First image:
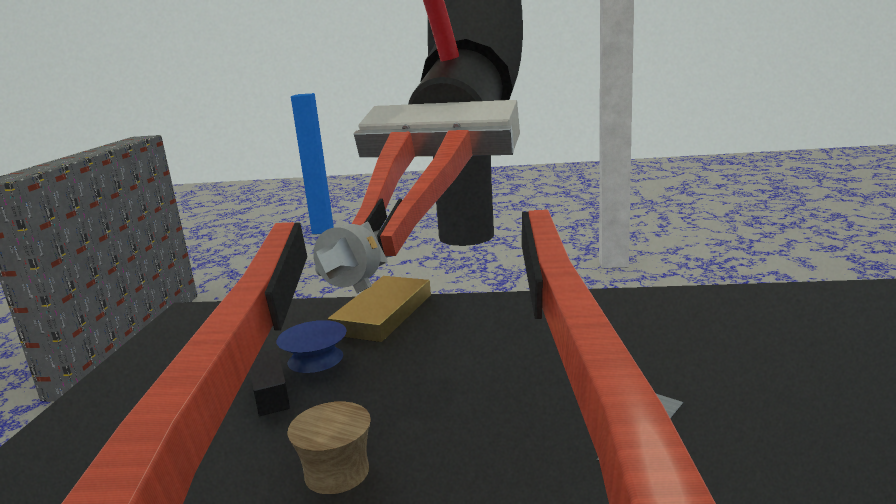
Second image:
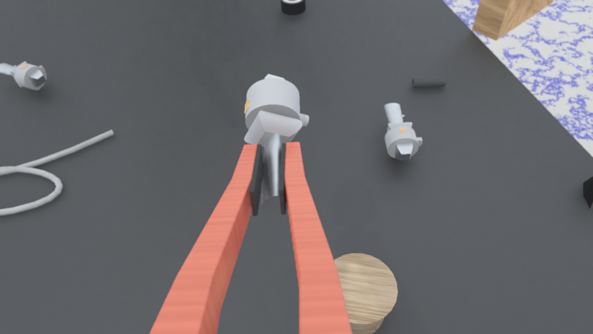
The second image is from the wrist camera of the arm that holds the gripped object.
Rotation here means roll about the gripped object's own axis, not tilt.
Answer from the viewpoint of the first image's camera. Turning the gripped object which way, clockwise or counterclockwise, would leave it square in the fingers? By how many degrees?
27° clockwise

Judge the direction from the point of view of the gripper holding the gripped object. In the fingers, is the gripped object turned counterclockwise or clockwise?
clockwise

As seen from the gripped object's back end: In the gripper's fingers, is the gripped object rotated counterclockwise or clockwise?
clockwise

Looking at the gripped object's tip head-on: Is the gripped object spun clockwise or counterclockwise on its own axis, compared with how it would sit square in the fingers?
counterclockwise

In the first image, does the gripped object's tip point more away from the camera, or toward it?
toward
